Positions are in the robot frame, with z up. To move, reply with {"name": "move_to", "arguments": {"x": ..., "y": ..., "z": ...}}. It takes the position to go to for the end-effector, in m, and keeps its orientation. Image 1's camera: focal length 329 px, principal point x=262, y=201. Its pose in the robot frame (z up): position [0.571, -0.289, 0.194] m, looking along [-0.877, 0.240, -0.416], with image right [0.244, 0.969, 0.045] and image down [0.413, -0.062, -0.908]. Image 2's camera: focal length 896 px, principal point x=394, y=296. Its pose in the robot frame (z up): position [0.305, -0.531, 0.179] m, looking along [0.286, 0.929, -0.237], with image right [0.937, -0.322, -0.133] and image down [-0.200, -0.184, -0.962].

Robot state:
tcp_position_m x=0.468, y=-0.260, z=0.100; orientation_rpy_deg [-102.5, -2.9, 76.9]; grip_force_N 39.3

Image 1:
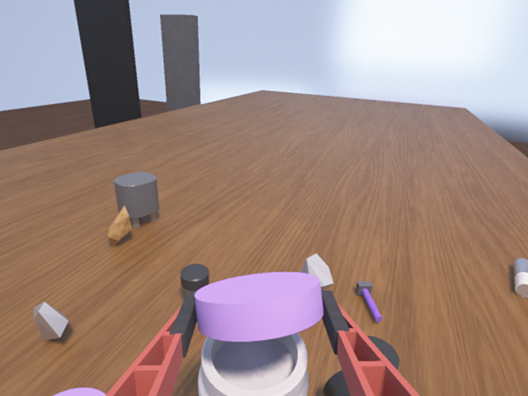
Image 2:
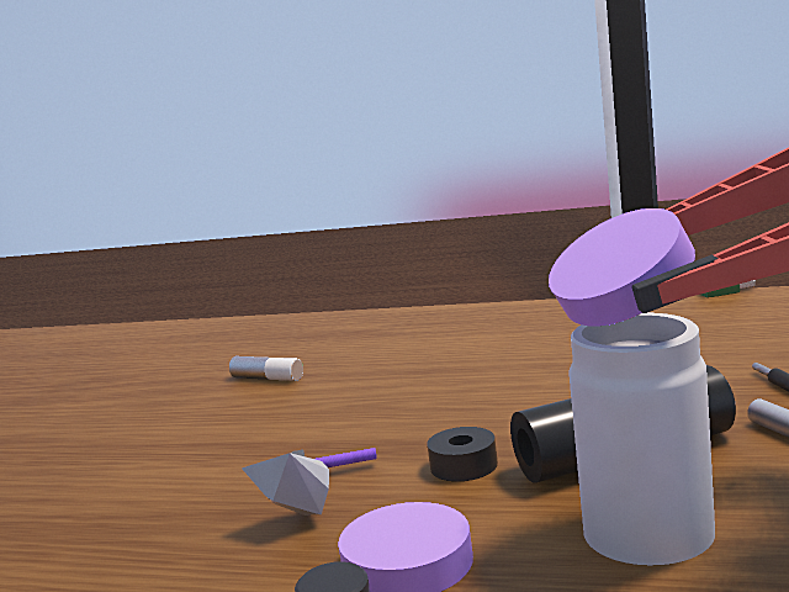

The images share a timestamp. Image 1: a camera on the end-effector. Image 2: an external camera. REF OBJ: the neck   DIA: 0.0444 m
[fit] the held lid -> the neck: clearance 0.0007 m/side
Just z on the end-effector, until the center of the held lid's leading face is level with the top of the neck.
{"name": "move_to", "arguments": {"x": 0.468, "y": -0.260, "z": 0.082}}
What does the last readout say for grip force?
39.3 N
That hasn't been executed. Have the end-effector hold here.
{"name": "move_to", "arguments": {"x": 0.468, "y": -0.260, "z": 0.100}}
